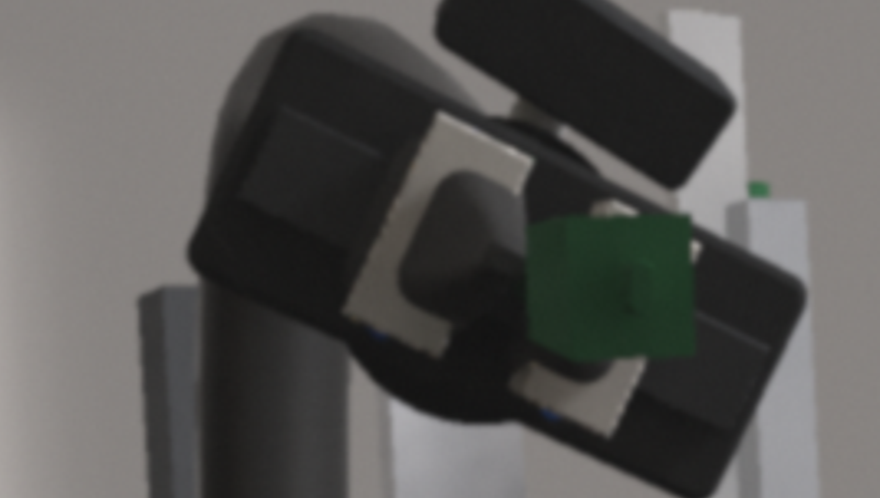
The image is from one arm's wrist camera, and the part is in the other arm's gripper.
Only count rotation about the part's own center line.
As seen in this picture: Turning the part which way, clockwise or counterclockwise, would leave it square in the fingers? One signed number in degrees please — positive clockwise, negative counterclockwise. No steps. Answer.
28
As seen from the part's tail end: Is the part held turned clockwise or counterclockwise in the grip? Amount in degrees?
clockwise, 28 degrees
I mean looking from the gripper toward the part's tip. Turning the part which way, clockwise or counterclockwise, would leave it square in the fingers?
counterclockwise
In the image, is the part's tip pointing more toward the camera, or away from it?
toward
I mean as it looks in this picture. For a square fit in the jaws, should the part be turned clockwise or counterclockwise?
clockwise
